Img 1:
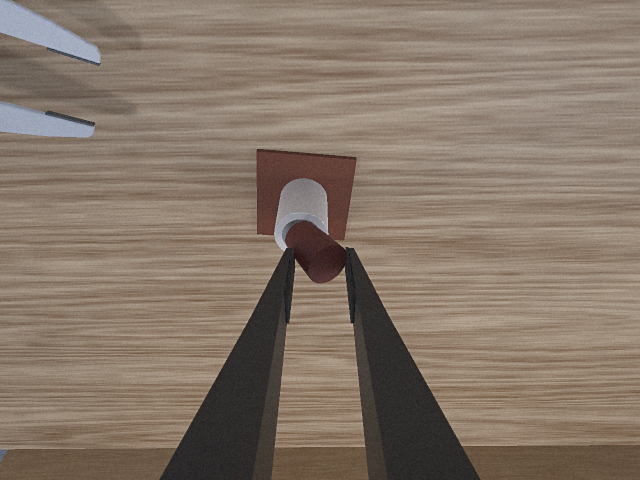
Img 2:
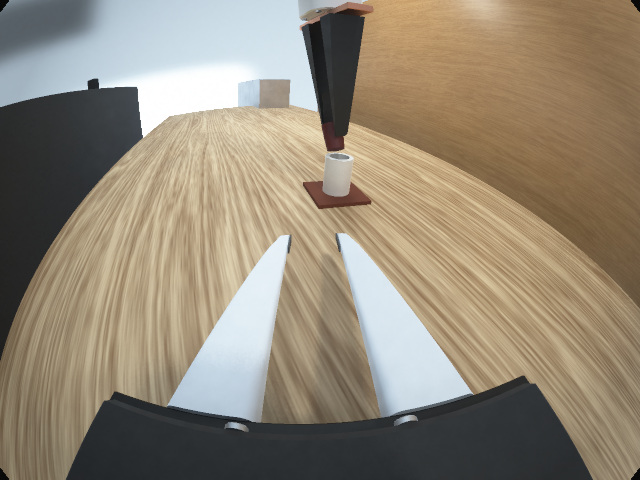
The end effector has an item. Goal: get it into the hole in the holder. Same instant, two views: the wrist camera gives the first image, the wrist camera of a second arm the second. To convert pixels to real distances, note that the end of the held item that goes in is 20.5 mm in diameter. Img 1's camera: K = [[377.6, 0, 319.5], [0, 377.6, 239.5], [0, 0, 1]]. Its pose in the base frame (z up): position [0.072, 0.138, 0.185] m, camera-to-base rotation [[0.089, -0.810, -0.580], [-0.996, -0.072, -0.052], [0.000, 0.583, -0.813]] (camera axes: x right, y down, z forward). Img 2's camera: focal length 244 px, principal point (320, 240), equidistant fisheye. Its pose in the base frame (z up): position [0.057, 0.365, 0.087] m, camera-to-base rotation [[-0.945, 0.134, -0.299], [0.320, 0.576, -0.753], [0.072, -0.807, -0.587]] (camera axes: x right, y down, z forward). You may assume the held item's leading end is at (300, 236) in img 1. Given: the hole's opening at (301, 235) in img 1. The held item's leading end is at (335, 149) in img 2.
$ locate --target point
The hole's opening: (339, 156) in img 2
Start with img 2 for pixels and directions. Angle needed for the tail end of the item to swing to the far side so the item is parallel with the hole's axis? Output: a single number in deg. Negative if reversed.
-27

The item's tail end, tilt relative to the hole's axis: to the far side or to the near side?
Far side

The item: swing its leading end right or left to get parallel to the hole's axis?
Left

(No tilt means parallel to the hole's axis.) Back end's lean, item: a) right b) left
b

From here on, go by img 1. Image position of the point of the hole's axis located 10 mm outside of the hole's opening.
(300, 246)

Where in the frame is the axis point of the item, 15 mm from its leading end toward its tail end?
(314, 251)

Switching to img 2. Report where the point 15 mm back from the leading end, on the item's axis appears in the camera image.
(333, 135)

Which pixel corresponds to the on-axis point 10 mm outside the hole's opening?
(340, 147)

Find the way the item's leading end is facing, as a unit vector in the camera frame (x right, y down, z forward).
[0.15, 0.98, 0.14]

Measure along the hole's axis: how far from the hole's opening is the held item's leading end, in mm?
7.8 mm

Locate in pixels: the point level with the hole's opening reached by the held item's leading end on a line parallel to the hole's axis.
(335, 156)

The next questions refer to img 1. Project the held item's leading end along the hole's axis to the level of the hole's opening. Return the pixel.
(301, 227)

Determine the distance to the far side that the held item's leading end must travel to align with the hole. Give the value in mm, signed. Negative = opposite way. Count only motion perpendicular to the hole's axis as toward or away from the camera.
5.1

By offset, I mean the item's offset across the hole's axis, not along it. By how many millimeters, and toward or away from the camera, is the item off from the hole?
5.1 mm toward the camera.
